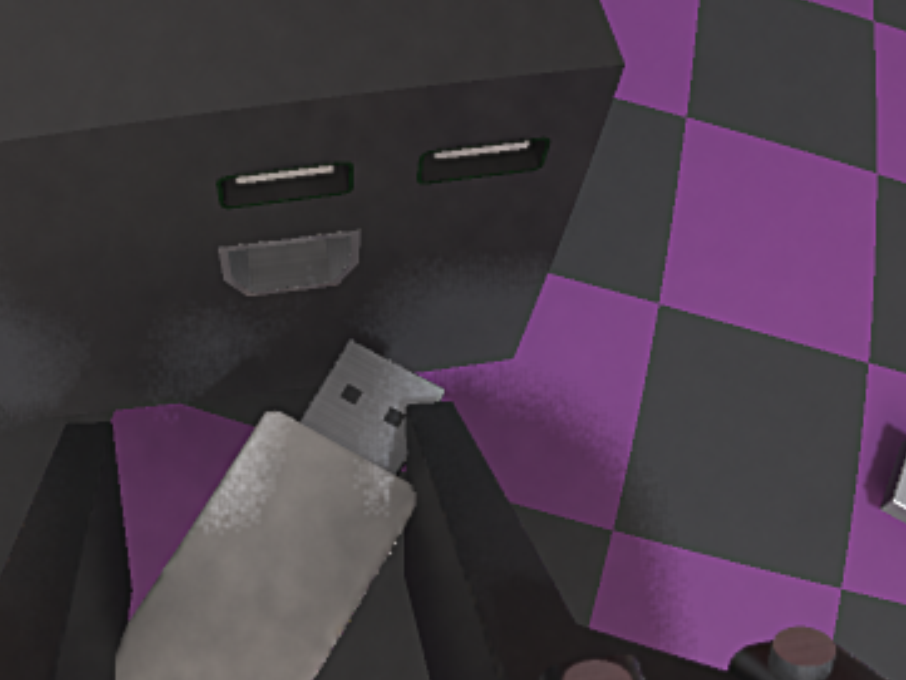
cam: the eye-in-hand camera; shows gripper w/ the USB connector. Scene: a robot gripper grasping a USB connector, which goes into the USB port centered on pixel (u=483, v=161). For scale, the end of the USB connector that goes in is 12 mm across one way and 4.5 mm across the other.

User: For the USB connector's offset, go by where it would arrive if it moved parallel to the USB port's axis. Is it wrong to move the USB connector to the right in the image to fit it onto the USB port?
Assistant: No

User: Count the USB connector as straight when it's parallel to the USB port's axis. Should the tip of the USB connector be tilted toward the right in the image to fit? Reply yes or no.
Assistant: no

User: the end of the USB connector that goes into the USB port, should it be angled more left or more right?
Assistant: left

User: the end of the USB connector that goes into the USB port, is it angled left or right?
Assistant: right

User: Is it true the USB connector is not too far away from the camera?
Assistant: No

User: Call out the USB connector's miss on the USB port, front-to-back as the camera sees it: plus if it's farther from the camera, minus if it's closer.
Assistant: +17.9 mm
